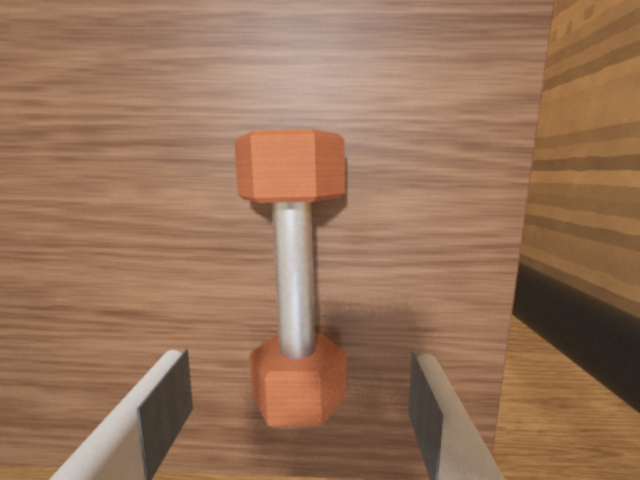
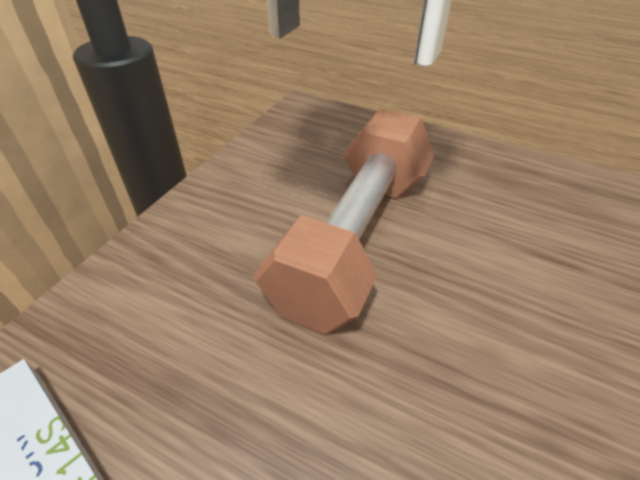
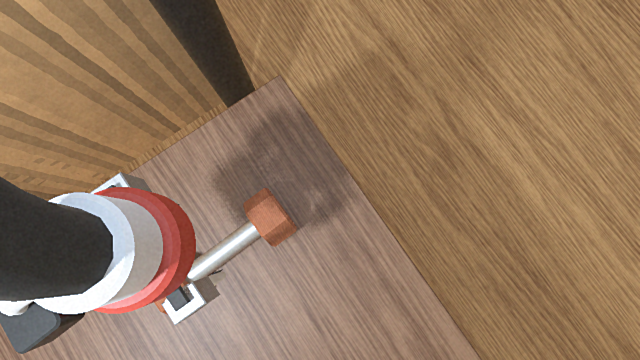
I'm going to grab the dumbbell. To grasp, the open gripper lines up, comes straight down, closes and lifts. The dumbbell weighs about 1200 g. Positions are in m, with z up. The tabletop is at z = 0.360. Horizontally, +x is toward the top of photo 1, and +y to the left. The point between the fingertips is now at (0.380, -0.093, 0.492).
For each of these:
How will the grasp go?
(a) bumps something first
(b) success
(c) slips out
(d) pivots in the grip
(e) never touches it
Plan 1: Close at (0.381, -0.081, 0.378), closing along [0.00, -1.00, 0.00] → b
